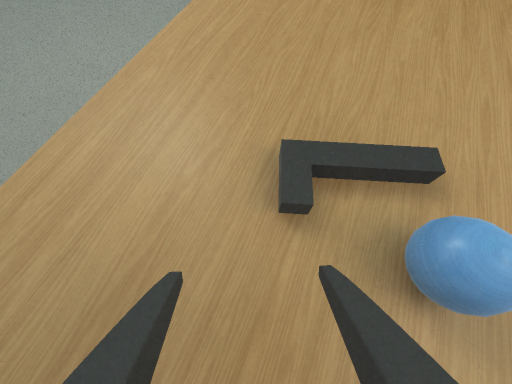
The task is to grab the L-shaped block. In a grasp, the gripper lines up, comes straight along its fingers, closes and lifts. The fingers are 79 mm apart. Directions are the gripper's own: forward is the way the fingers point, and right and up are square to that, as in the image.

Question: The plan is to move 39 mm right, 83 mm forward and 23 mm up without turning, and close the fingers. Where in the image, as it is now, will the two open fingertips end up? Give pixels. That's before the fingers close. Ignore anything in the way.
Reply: [248, 190] and [336, 188]

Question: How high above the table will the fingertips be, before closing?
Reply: 29 mm

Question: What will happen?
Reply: The fingers miss it, and close on air.

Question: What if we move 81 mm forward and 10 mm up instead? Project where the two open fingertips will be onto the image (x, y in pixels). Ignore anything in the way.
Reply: [204, 205] and [292, 203]

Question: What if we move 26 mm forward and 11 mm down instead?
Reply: [194, 265] and [306, 260]

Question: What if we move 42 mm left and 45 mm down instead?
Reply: [123, 337] and [248, 331]

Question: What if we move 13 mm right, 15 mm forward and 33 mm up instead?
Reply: [205, 211] and [337, 207]
